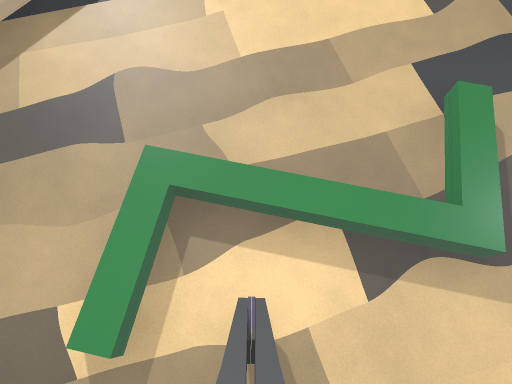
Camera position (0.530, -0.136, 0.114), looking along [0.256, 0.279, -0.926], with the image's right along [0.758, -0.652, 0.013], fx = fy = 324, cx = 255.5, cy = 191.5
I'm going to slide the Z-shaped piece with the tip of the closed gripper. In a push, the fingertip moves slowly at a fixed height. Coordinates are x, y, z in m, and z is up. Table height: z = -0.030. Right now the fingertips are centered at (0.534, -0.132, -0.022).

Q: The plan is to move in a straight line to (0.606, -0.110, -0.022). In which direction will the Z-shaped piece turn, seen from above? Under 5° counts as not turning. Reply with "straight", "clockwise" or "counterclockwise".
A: straight
